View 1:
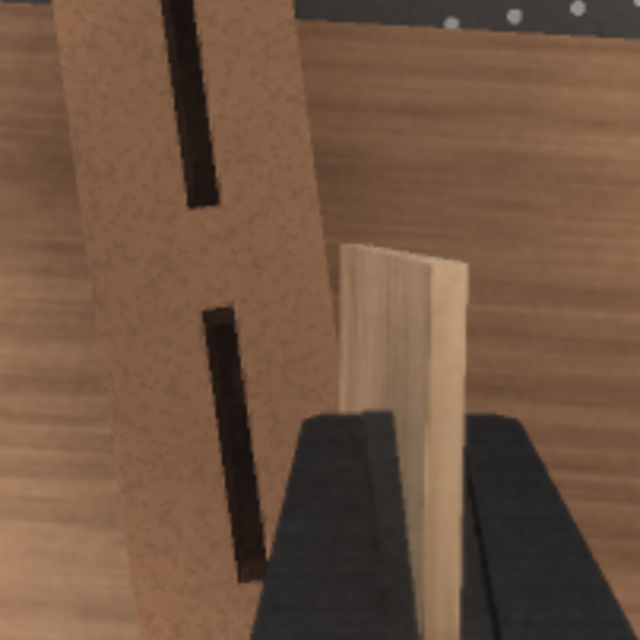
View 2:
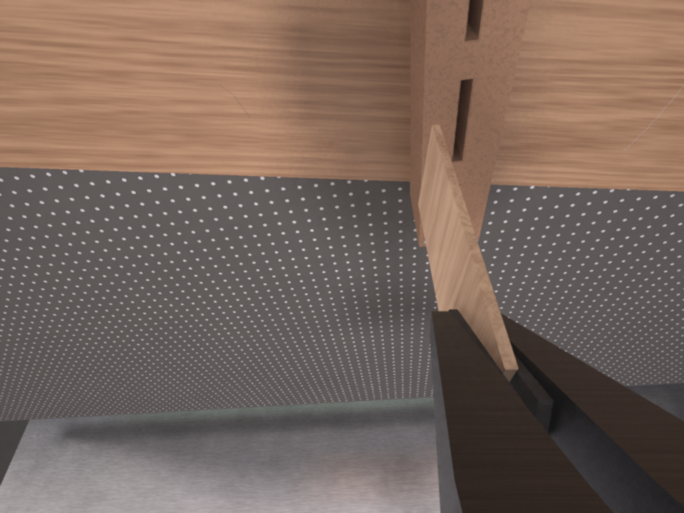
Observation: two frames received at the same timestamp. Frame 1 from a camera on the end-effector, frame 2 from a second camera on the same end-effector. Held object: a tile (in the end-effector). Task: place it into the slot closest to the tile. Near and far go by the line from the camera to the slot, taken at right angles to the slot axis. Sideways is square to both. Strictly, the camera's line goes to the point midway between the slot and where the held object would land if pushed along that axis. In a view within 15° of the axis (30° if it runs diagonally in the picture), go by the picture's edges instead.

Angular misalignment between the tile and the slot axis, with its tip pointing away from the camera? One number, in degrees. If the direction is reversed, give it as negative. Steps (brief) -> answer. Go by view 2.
If it were straight, the tile would be seen about 42° from end-on
It's seen about 35° from end-on
Its back end leans 42 - 35 = 7° nearer to the camera, so its tip points further from the camera
Final answer: +7
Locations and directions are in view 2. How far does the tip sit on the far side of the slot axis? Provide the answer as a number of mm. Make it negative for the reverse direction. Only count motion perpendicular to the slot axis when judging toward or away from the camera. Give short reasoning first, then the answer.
Tip at [427, 167], slot at [461, 124]
Gap along the axis ≈ 15.3 mm
Pushed straight in, it lands at [421, 140]
Its miss has a component of 1.7 px further from the camera
Scale that way ≈ 2.16 px/mm
Offset = 1.7 / 2.16 = 0.8 mm
Final answer: +0.8
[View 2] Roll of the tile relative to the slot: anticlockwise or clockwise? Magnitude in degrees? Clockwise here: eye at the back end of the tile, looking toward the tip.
8° clockwise
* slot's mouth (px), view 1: [235, 445]
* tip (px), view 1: [350, 389]
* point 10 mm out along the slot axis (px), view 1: [233, 446]
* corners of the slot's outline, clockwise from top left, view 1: [201, 309], [233, 305], [269, 580], [238, 584]
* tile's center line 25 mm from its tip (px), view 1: [366, 414]
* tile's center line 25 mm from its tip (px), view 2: [438, 212]
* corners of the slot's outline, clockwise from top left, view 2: [461, 81], [473, 79], [462, 161], [452, 162]
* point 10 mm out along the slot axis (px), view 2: [467, 141]
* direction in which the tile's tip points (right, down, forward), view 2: [0.01, -0.72, 0.69]
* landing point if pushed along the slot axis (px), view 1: [345, 391]
